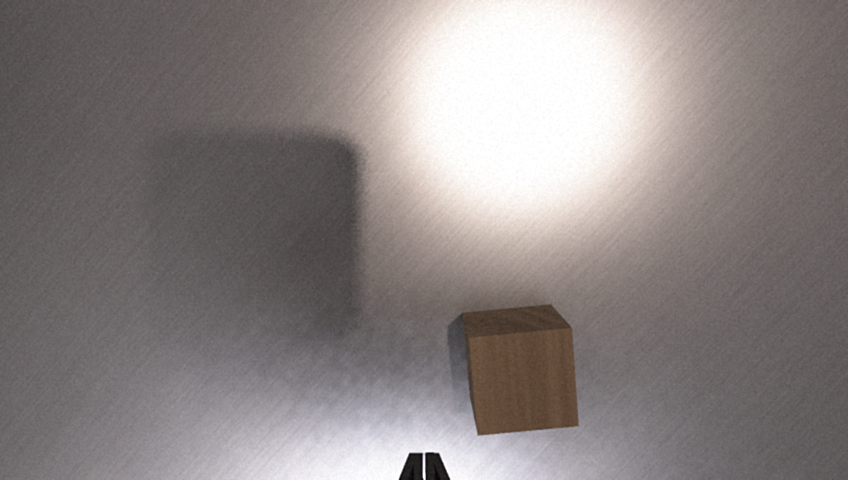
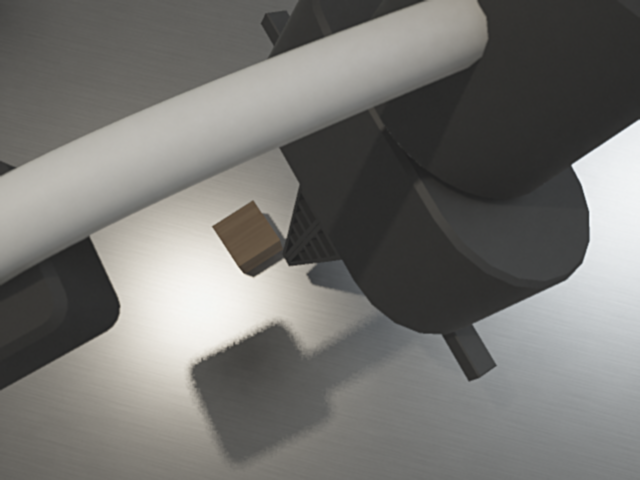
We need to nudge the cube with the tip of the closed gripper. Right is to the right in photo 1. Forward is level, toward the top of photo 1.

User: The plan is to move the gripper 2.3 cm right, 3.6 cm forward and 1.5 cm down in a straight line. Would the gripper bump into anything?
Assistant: Yes.
